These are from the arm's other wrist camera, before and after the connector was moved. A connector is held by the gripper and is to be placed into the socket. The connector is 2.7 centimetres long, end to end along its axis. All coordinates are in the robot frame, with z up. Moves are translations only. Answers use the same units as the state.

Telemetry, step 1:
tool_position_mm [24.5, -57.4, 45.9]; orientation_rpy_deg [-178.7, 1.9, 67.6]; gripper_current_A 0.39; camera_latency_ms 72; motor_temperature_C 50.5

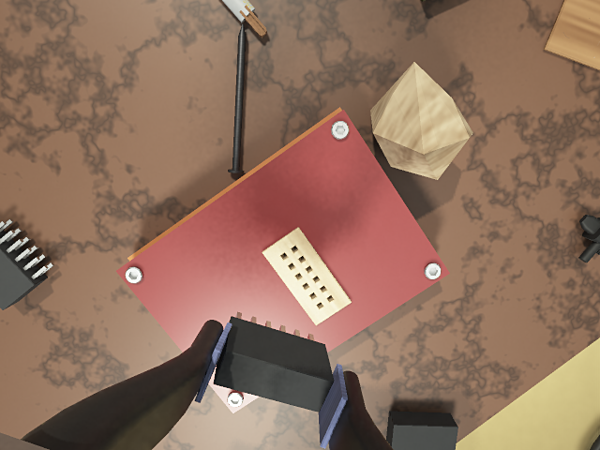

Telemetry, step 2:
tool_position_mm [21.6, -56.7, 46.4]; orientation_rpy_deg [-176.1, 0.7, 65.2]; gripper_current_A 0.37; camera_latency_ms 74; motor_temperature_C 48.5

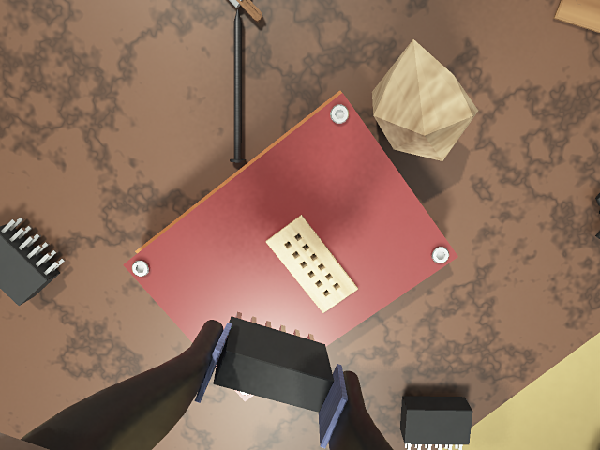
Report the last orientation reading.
[-176.1, 0.7, 65.2]
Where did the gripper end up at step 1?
[24.5, -57.4, 45.9]
